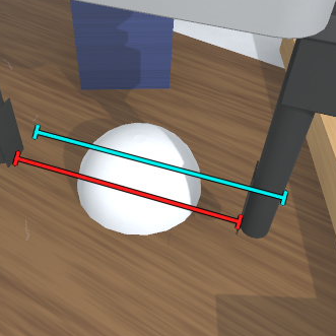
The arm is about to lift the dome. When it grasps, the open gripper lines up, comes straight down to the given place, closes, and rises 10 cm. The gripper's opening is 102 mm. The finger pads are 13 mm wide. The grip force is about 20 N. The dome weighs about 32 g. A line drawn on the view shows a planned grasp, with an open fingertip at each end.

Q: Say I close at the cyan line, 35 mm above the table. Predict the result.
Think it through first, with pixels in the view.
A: Open fingertips: [36, 131] and [284, 198]
Way in: clear.
Between the pads: nothing. They close 7 mm short of it.
Answer: The fingers miss it, and close on air.
